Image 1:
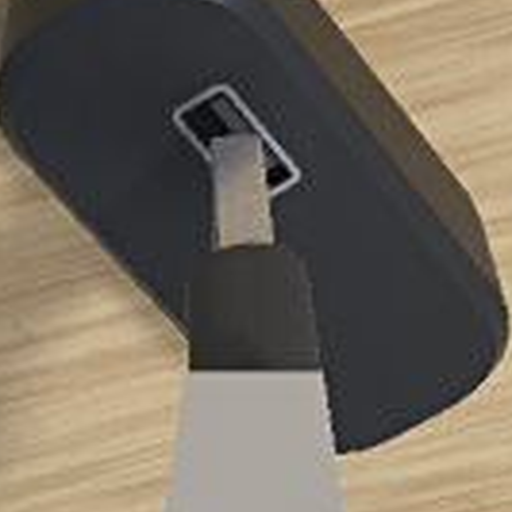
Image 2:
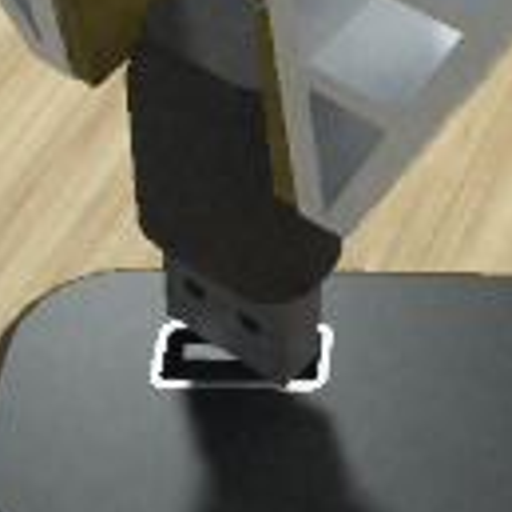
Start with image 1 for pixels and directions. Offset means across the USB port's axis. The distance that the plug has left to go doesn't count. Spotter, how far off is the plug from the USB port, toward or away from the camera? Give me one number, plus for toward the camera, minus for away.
-1 mm
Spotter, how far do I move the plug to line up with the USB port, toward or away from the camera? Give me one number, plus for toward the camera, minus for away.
+1 mm
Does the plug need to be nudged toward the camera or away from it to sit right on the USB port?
Toward it
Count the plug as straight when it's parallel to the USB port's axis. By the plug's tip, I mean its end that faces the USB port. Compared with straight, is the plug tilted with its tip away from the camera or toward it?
It's tilted with its tip toward the camera.
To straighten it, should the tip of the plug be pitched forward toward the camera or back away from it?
The tip should be pitched back away from the camera.
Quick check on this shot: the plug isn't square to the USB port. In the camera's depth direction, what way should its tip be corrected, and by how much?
Away from the camera, 2.6°
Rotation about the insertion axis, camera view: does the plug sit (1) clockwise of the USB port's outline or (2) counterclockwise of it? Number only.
1
